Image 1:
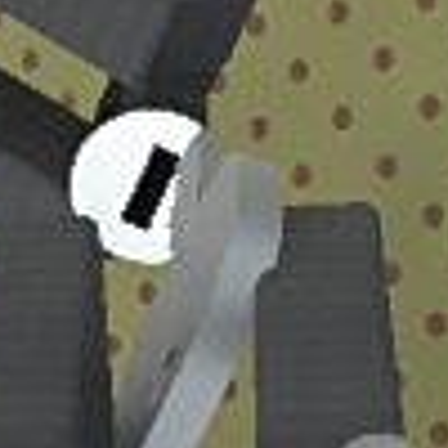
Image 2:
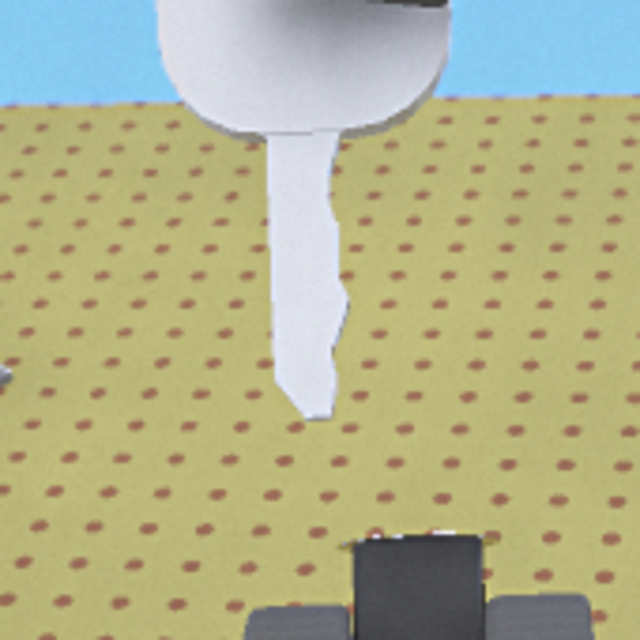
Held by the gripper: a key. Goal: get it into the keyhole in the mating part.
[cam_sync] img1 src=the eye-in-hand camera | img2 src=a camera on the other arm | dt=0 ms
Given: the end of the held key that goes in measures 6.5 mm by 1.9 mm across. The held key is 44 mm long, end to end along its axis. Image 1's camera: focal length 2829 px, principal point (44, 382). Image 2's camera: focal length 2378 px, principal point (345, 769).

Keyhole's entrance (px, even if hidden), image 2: (417, 544)
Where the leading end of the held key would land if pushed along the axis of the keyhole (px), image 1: (197, 110)
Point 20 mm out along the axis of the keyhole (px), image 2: (408, 283)
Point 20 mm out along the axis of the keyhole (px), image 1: (142, 288)
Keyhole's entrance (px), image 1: (151, 187)
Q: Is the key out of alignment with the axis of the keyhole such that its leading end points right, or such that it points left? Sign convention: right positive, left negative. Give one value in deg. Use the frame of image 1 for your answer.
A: 0
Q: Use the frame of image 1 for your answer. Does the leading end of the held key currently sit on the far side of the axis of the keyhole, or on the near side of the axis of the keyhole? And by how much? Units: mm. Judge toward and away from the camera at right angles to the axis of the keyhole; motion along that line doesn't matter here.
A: 7 mm to the near side
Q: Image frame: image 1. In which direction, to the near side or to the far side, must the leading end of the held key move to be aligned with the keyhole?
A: Far side
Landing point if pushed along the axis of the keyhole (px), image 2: (324, 550)
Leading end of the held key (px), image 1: (195, 156)
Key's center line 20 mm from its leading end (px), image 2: (310, 160)
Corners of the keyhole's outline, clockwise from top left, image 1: (154, 141), (185, 154), (148, 232), (117, 220)
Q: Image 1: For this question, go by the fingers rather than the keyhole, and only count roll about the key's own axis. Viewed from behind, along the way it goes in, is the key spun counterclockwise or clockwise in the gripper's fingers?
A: clockwise
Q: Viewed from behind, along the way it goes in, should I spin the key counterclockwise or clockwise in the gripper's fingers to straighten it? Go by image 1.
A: counterclockwise
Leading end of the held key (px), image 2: (319, 418)
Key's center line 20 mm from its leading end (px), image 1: (190, 260)
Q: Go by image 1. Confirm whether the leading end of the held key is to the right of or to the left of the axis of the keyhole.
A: Right
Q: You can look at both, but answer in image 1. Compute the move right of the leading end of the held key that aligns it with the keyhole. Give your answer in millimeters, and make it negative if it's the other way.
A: -3
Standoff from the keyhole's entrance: 10 mm
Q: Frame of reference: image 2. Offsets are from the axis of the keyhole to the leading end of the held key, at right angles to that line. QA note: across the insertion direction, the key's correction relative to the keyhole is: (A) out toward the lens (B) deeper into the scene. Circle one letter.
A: A
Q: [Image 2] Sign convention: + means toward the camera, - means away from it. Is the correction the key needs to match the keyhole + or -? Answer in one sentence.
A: The correction is +.
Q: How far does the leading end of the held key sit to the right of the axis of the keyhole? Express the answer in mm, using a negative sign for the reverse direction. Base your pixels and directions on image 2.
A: -7
